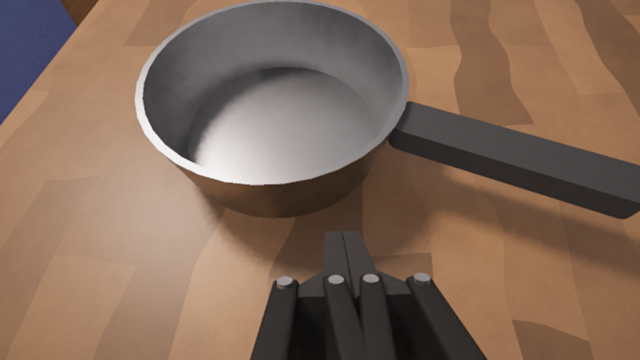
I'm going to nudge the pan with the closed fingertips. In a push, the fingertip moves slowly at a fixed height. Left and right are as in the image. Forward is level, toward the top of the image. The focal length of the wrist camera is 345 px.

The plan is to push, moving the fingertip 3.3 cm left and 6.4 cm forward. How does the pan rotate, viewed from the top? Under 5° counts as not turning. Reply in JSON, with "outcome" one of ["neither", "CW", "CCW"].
{"outcome": "CW"}

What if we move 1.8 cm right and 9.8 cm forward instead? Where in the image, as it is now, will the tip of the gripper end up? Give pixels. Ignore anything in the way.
[367, 93]

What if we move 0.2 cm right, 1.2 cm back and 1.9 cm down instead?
[346, 297]

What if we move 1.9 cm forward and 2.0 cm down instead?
[339, 235]

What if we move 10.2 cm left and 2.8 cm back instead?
[74, 328]

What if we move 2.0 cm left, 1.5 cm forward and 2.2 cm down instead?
[298, 244]

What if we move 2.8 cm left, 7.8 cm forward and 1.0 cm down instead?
[286, 131]

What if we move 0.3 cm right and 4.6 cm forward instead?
[345, 167]
